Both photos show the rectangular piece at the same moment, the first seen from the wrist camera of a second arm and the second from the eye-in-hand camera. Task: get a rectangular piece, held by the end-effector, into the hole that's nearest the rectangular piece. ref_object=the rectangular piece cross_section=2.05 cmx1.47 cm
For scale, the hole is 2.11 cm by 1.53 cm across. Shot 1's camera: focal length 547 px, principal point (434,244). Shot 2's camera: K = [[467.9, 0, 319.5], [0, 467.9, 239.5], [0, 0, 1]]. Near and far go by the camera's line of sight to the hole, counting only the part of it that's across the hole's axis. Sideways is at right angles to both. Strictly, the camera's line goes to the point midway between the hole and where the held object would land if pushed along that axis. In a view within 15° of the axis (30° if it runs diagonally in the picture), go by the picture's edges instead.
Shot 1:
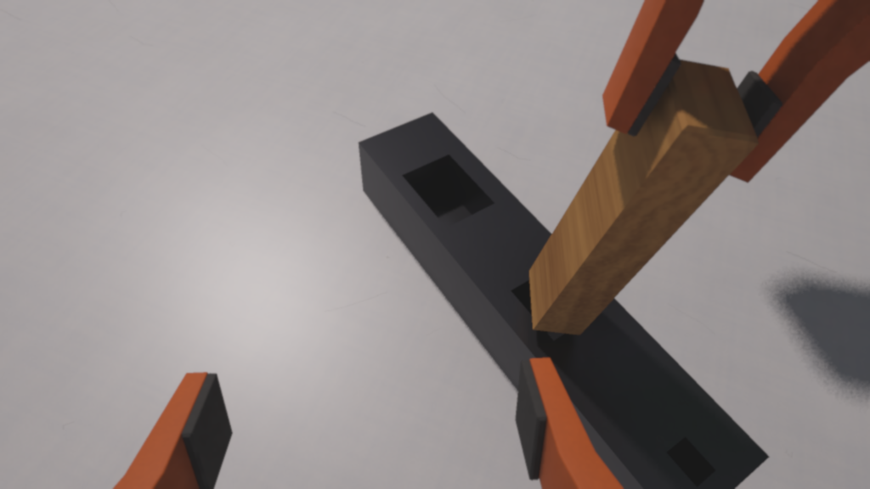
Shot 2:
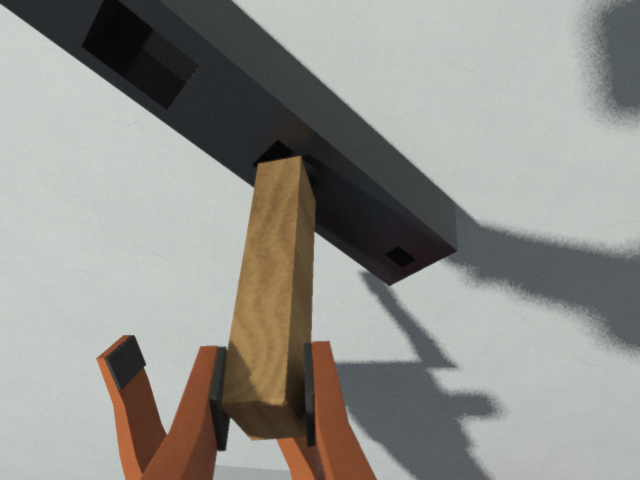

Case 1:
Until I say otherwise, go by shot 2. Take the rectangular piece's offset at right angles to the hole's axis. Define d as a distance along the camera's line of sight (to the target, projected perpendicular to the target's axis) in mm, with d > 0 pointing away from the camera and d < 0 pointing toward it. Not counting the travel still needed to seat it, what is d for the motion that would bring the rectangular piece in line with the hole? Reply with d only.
-1.7
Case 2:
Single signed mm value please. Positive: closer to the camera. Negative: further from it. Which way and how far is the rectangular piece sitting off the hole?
-1.7
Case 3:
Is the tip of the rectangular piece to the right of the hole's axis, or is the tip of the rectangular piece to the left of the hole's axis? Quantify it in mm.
1.0 mm right
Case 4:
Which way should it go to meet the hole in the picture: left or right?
Left
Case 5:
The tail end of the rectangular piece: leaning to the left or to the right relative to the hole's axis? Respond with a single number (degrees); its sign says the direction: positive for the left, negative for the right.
-8
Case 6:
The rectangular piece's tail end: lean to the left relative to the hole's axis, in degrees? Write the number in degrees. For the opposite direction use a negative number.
-8
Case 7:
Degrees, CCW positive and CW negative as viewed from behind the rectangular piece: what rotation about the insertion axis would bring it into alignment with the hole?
36°
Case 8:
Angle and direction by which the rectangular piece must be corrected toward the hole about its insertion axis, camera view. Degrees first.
36° counterclockwise
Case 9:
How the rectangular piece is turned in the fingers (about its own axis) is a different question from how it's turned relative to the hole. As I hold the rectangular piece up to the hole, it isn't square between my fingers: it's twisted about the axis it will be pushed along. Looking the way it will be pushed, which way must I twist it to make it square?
Clockwise
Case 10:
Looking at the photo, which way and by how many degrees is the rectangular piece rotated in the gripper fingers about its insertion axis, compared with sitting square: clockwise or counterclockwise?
counterclockwise, 14°
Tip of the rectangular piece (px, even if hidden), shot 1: (552,303)
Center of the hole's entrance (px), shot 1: (550,303)
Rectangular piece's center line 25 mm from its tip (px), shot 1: (584,261)
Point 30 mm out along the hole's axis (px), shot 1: (572,247)
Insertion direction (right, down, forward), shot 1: [-0.04, 0.60, 0.80]
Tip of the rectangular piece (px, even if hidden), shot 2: (288,181)
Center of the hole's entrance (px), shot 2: (288,170)
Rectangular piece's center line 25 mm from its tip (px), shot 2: (283,234)
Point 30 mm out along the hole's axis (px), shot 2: (269,231)
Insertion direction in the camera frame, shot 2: [0.15, -0.72, 0.68]
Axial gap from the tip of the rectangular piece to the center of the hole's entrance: 3.6 mm
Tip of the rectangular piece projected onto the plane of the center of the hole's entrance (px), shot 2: (290,175)
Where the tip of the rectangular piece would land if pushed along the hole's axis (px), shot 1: (550,309)
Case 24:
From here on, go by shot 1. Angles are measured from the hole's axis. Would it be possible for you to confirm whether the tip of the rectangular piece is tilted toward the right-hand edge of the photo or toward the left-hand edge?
It is tilted toward the left-hand edge.
